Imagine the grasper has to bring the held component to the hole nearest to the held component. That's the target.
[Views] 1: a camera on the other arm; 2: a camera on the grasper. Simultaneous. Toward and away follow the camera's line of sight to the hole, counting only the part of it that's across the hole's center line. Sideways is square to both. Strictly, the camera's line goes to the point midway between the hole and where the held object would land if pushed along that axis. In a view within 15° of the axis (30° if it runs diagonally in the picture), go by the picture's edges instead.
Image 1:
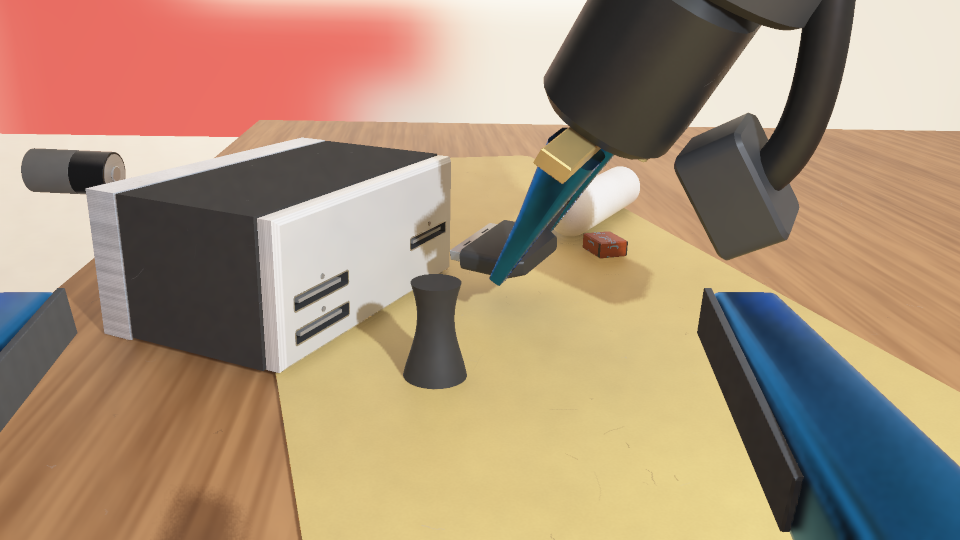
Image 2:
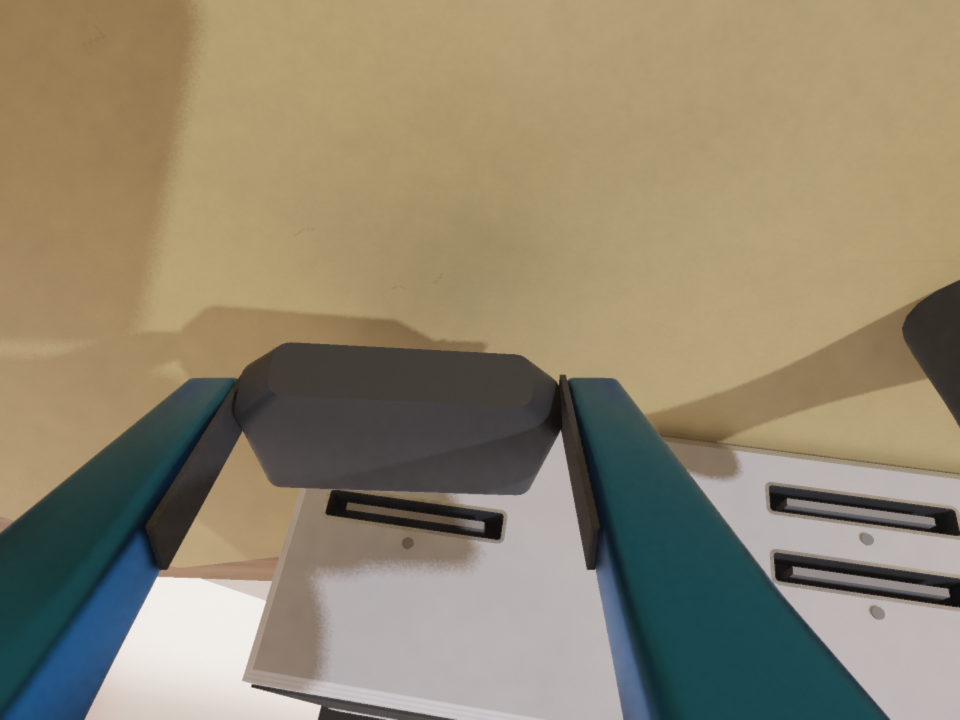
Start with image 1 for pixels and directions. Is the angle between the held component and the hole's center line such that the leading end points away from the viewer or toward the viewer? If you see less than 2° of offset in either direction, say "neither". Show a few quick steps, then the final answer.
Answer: Leading end at (470, 240)
30 mm back along its center line: (534, 253)
If it were straight, that would be at (538, 251)
The difference has a component of 3.1 px toward the viewer
At about 0.83 px/mm, that's 3.1 / 0.83 = 3.7 mm
Its rear end leans asin(3.7 / 30) = 7° that way, so its leading end points away from the viewer
So: Away
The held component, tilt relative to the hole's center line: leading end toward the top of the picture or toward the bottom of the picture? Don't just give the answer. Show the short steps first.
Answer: Leading end at (470, 240)
30 mm back along its center line: (534, 253)
If it were straight, that would be at (538, 251)
The difference has a component of 3.0 px toward the bottom of the picture
At about 2.51 px/mm, that's 3.0 / 2.51 = 1.2 mm
Its rear end leans asin(1.2 / 30) = 2° that way, so its leading end points toward the top of the picture
So: Up
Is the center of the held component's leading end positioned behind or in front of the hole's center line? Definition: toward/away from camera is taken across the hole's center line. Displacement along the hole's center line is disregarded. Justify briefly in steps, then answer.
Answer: Image 1: leading end at (470, 240), hole at (428, 235)
Image 2: leading end at (402, 478), hole at (414, 514)
Let g be the gap along the axis, d the offset away from image 1's camera, and s the offset downward in image 1
s ≈ -0.6 mm
In image 1 it looks 17.5 mm out along the axis: 0.89 g + 0.45 d = 17.5
In image 2 it looks 0.1 mm across the axis (right is positive): -0.66 d + 0.75 s = 0.1
Solving: g = 20.1 mm, d = -0.8 mm
So: In front
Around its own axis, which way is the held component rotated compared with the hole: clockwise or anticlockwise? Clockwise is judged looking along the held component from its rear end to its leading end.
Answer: Anticlockwise
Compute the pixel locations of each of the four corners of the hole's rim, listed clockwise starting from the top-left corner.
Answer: (410, 239), (445, 221), (445, 231), (410, 250)
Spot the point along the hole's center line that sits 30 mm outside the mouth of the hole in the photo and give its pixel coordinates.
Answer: (493, 245)
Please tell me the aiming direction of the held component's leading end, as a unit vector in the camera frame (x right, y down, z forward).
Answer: [-0.84, -0.19, 0.50]
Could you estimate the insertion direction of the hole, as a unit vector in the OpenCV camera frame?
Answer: [-0.91, -0.16, 0.39]
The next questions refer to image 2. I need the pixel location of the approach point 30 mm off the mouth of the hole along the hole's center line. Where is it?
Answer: (390, 446)
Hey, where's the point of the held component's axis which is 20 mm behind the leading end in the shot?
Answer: (403, 423)
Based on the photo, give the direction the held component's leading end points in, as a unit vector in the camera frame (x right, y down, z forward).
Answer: [-0.11, 0.49, 0.86]
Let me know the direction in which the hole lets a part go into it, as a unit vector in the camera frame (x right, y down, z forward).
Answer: [0.02, 0.51, 0.86]
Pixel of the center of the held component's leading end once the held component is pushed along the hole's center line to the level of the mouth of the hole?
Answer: (416, 519)
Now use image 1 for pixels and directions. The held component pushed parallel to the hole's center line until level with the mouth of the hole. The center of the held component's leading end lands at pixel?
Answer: (428, 233)
